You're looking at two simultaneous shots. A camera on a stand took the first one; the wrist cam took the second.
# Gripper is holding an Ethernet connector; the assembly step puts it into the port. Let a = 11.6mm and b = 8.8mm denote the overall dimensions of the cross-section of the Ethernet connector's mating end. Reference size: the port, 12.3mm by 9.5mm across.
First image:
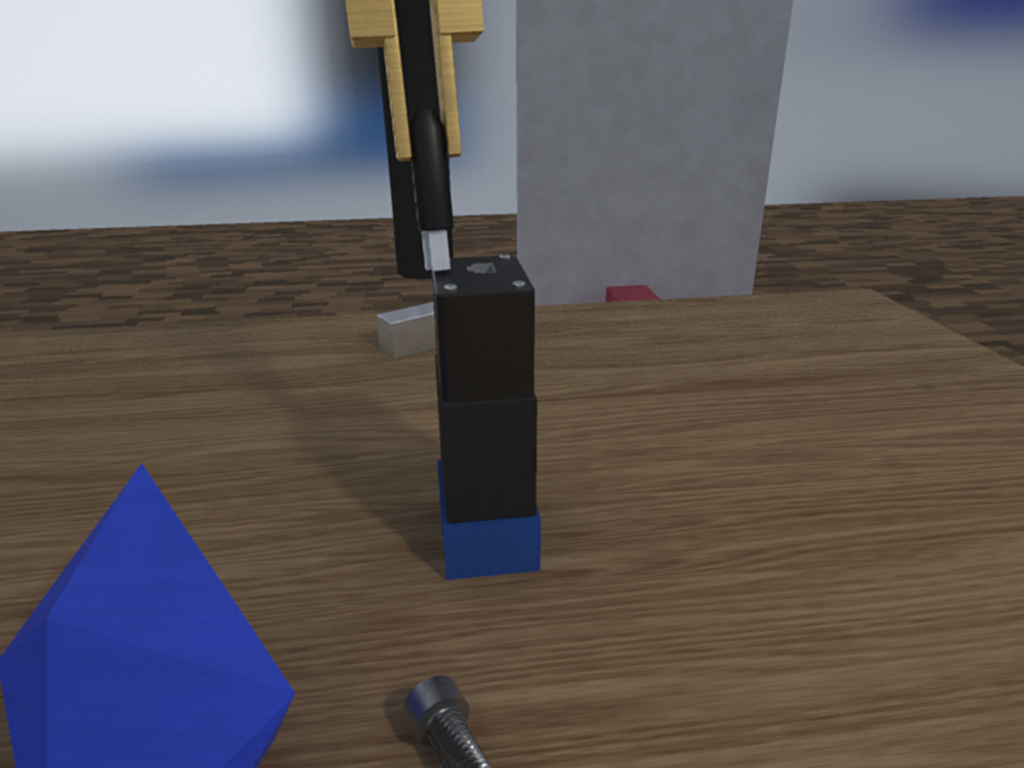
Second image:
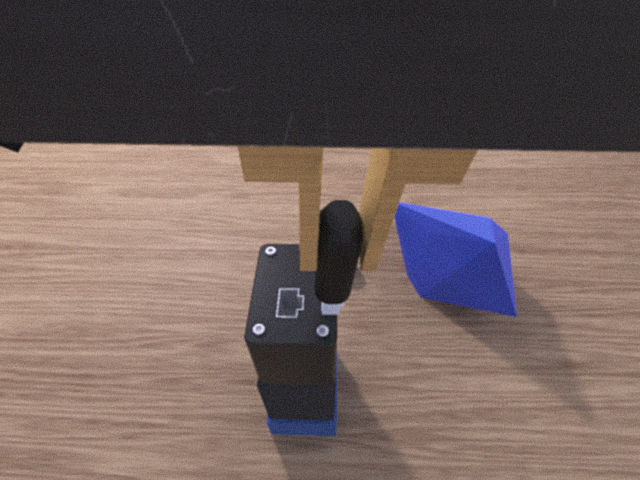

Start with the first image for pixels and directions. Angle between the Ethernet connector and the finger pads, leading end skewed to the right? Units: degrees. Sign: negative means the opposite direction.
0
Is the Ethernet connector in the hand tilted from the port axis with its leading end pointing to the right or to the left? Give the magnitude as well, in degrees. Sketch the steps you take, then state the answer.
Leading end at x=440, y=268
50 mm back along its center line: x=425, y=129
If it were straight, that would be at x=433, y=130
The difference has a component of 7.9 px to the left
At about 2.81 px/mm, that's 7.9 / 2.81 = 2.8 mm
Its tail end leans asin(2.8 / 50) = 3° that way, so its leading end points to the right
So: right, 3°
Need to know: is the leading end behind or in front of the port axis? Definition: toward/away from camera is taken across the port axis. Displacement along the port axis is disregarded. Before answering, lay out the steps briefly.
The first image: leading end at x=440, y=268, port at x=483, y=268
The second image: leading end at x=329, y=300, port at x=287, y=302
Let g be the gap along the axis, d the offset away from the first image's camera, and s the offset to the right in the first image
s ≈ -16.7 mm
In the first image it looks 0.3 mm out along the axis: 0.96 g + 0.27 d + 0.01 s = 0.3
In the second image it looks -2.0 mm out along the axis: 0.52 g - 0.82 d + 0.23 s = -2.0
Solving: g = 0.9 mm, d = -1.6 mm
So: in front
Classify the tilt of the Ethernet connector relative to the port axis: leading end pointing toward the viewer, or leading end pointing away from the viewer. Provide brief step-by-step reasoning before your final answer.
If it were straight, the Ethernet connector would be seen about 74° from end-on
It's seen about 81° from end-on
Its tail end leans 81 - 74 = 7° away from the viewer, so its leading end points toward the viewer
So: toward
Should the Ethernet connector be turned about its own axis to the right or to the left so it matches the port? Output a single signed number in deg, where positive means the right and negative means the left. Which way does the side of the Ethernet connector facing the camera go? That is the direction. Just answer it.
-3
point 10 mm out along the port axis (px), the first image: x=483, y=242
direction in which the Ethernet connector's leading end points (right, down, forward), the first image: [0.07, 0.95, 0.32]
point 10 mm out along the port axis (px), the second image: x=286, y=288
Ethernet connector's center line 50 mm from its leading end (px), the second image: x=339, y=228
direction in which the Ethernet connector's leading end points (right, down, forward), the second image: [-0.04, 0.56, 0.82]
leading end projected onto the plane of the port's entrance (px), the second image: x=329, y=302
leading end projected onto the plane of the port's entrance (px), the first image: x=440, y=270
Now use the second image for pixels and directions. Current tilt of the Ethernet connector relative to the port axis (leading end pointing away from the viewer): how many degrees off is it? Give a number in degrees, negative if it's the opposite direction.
7
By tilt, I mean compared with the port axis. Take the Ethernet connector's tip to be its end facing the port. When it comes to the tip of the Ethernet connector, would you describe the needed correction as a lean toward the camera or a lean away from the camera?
Toward
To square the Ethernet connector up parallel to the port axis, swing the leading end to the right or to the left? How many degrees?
right, 2°
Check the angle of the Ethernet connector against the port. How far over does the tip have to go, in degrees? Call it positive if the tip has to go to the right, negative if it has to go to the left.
+2°
